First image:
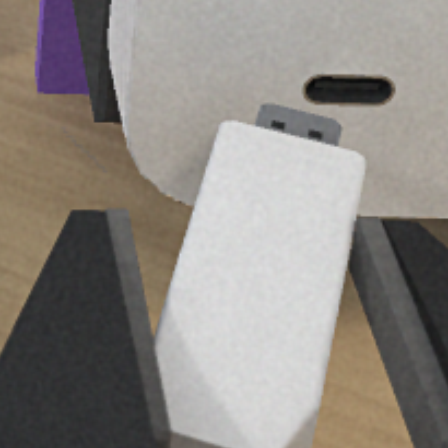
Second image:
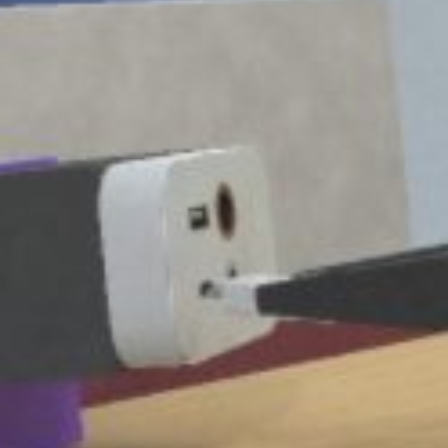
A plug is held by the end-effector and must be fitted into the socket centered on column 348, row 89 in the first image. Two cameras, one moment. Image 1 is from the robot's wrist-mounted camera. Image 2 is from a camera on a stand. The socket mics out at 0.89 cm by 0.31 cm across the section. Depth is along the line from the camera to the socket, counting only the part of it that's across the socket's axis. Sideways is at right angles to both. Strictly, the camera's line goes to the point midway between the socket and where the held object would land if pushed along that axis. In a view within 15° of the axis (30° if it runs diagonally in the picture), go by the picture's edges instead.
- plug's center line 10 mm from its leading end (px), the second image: x=249, y=294
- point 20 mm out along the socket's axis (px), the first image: x=401, y=213
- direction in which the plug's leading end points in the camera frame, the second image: [-0.75, 0.00, 0.67]
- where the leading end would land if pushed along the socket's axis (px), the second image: x=197, y=292

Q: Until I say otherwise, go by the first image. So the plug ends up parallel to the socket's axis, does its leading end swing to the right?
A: no
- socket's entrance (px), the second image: x=206, y=288
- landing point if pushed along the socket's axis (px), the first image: x=289, y=89
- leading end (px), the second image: x=217, y=291
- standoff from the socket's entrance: 5 mm
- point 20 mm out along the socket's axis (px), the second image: x=284, y=283
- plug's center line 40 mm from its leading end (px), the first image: x=224, y=420
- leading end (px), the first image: x=300, y=118
